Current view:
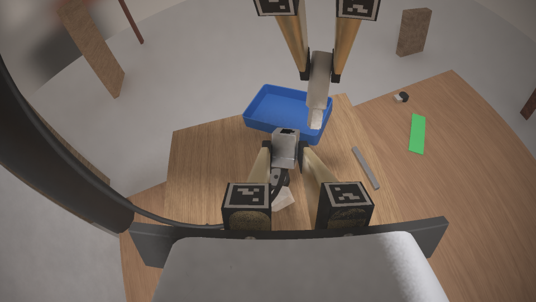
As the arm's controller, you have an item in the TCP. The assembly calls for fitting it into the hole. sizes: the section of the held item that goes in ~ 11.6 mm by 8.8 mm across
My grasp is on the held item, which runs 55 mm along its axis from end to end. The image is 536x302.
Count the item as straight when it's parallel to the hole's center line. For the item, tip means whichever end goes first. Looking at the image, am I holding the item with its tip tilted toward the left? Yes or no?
Yes
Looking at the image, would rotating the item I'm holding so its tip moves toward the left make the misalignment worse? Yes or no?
Yes
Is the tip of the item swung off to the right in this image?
No.
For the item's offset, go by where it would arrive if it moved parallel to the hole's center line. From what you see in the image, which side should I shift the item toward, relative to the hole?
The left
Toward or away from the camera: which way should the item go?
Toward the camera
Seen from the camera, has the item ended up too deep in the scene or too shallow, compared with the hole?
Too deep
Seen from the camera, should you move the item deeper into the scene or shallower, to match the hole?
Shallower
